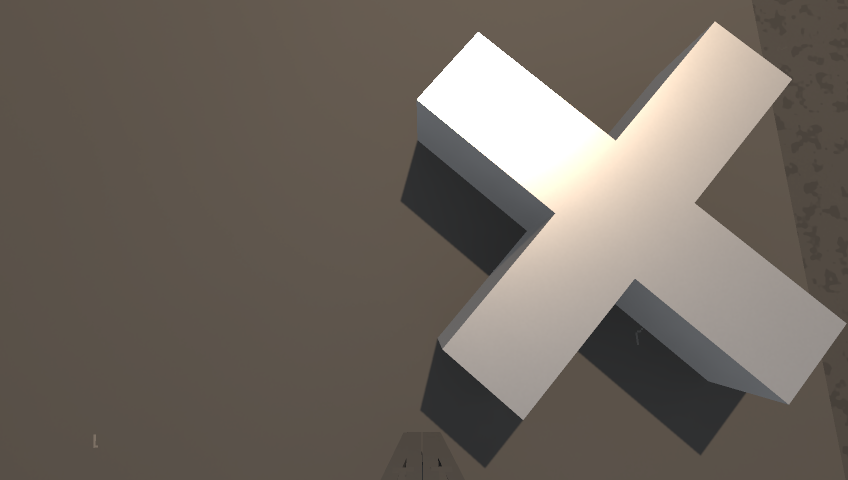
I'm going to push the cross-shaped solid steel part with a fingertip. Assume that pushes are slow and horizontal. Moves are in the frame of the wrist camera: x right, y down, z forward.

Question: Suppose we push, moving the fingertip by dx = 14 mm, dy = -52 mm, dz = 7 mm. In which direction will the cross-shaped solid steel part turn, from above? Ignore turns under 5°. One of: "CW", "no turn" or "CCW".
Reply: CW
